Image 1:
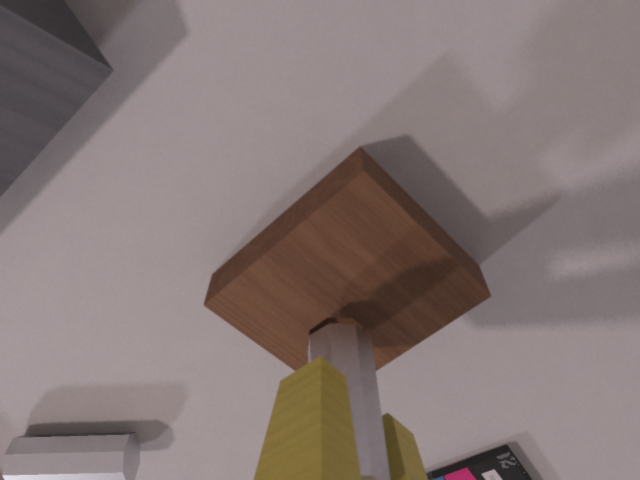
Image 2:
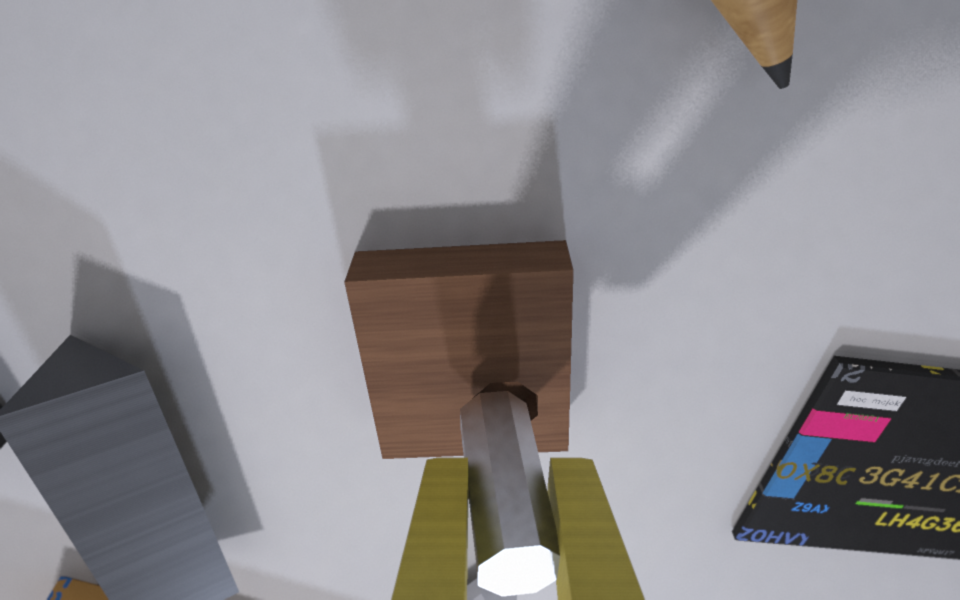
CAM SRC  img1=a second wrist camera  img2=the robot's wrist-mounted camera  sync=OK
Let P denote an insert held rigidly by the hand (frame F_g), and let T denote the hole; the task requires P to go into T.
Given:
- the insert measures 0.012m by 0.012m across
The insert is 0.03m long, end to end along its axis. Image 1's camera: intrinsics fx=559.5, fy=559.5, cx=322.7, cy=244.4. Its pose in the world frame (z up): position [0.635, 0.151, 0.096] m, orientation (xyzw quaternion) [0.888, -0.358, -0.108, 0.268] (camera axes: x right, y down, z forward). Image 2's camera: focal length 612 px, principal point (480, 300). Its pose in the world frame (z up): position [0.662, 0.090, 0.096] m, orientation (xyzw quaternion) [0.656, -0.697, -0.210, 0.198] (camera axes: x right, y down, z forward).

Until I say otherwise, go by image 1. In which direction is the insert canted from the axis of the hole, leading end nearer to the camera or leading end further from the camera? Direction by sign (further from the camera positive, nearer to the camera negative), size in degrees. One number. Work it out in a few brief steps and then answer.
Leading end at (339, 344)
10 mm back along its center line: (342, 386)
If it were straight, that would be at (340, 382)
The difference has a component of 4.5 px further from the camera
At about 3.8 px/mm, that's 4.5 / 3.8 = 1.2 mm
Its back end leans asin(1.2 / 10) = 7° that way, so its leading end points nearer to the camera
Answer: -7
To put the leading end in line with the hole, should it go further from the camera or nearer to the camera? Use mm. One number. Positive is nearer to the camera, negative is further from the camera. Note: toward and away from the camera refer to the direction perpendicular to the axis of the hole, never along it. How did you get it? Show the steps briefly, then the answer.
Image 1: leading end at (339, 344), hole at (338, 340)
Image 2: leading end at (493, 415), hole at (505, 406)
Let g be the gap along the axis, d the offset away from image 1's camera, and s the offset to the right in image 1
s ≈ 0.1 mm
In image 1 it looks 0.7 mm out along the axis: 0.69 g + 0.73 d = 0.7
In image 2 it looks -2.3 mm across the axis (right is positive): 0.75 d + 0.66 s = -2.3
Solving: g = 4.4 mm, d = -3.2 mm
Answer: -3.2
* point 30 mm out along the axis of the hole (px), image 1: (342, 468)
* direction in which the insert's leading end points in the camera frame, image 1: [-0.04, -0.65, 0.76]
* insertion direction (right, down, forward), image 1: [0.00, -0.55, 0.83]
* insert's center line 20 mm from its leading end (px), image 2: (509, 510)
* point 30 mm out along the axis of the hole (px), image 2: (512, 547)
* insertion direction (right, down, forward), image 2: [0.00, -0.55, 0.83]
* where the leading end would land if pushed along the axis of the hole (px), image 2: (492, 398)
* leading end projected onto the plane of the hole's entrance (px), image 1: (338, 328)
